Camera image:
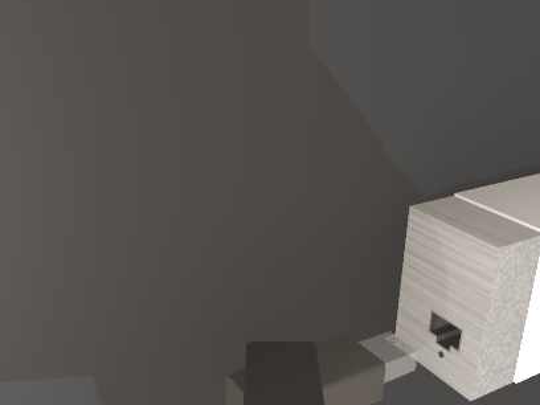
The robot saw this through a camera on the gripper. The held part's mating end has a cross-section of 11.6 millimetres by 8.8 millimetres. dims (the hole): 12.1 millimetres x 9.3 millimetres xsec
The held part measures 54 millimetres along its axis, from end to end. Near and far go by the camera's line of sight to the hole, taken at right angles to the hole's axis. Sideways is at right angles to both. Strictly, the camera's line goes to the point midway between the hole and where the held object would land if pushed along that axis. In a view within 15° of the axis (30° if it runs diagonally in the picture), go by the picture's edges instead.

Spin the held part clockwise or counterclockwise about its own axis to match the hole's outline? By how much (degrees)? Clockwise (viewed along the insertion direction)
0°

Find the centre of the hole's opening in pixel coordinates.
(445, 330)

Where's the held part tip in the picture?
(402, 350)

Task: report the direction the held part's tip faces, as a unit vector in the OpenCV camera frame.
[0.85, -0.19, 0.50]

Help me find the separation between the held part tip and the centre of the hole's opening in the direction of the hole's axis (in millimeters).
17.1

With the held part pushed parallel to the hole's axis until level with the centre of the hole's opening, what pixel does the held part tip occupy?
(446, 334)
